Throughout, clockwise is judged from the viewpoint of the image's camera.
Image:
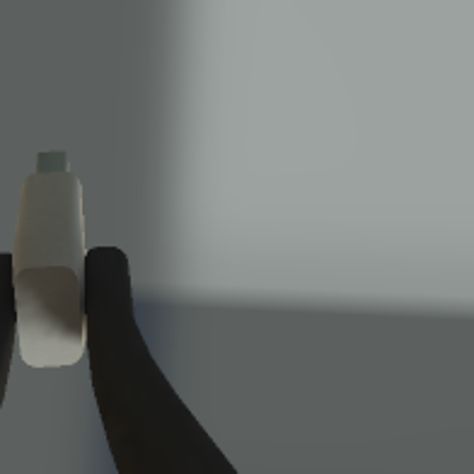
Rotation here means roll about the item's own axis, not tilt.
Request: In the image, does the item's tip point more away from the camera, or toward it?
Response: away
